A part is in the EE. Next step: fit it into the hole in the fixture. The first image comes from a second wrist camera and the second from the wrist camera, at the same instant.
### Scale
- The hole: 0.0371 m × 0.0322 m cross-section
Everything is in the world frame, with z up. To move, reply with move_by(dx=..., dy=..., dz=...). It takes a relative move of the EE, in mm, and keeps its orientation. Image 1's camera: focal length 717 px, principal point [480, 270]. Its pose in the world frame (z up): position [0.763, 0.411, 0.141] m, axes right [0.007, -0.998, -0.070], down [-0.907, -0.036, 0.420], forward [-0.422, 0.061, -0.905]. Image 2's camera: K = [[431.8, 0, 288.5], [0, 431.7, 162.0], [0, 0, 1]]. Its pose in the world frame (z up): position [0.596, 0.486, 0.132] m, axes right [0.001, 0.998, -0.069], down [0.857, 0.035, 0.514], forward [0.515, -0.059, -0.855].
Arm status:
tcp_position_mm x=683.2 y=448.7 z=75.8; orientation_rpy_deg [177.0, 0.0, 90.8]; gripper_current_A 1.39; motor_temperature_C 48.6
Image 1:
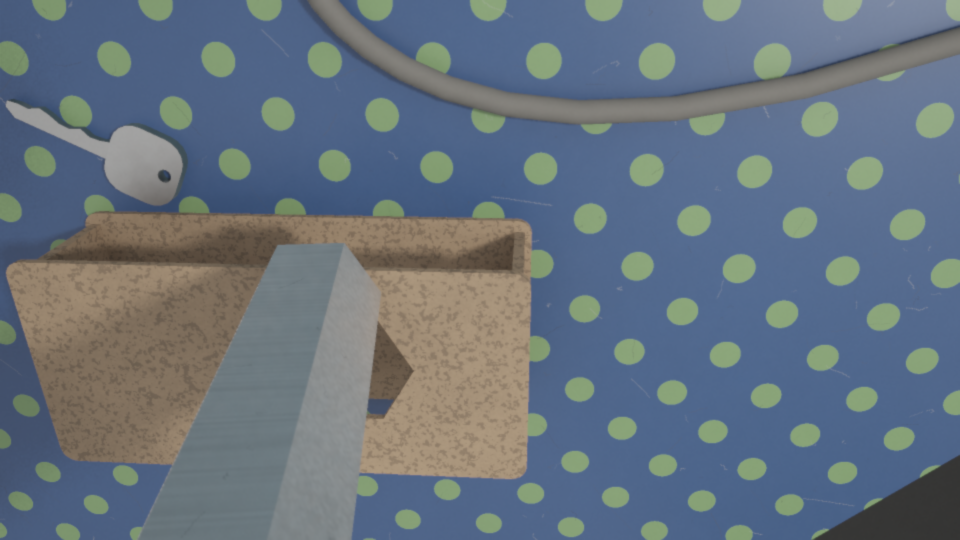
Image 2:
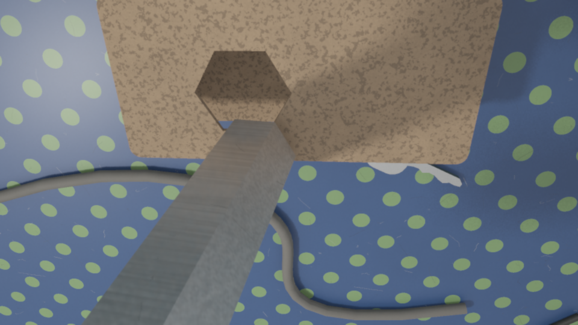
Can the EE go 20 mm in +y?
move_by(dx=0.0, dy=20.0, dz=0.0)

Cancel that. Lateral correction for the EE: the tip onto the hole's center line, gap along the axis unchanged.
move_by(dx=-23.7, dy=-4.8, dz=0.0)
